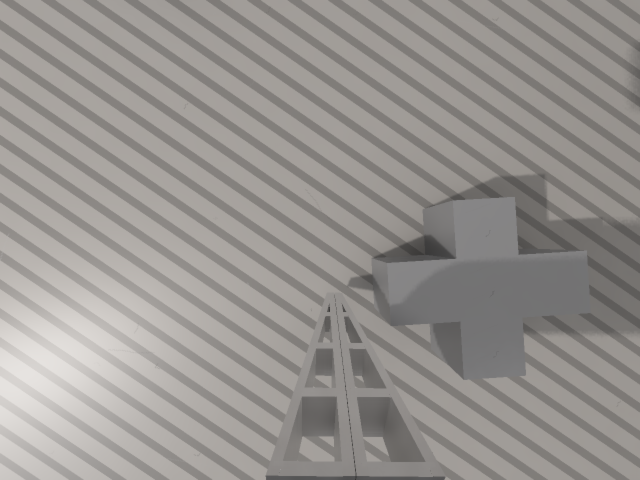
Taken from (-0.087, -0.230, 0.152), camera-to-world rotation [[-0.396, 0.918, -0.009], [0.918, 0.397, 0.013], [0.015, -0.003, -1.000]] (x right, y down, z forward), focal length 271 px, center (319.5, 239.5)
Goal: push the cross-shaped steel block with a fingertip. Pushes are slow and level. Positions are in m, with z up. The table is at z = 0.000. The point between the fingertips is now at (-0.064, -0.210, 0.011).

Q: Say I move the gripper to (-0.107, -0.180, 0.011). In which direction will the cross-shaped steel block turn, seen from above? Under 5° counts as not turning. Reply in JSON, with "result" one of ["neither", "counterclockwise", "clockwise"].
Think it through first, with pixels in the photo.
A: The push goes from (334, 296) to (419, 243).
In the photo, it goes mostly right.
The center of mass is at (467, 282). Projected to the push's height, it's at (461, 280).
The push's line passes above the center of mass.
Pushing right, above the center of mass, turns it clockwise.
Answer: {"result": "clockwise"}

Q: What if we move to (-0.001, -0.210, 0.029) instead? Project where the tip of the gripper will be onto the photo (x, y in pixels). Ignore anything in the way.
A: (281, 433)

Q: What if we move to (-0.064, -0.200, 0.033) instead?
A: (358, 316)

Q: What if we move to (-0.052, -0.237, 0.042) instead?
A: (268, 312)

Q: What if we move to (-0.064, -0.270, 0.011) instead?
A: (229, 250)

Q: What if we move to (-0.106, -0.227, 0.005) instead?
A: (335, 211)
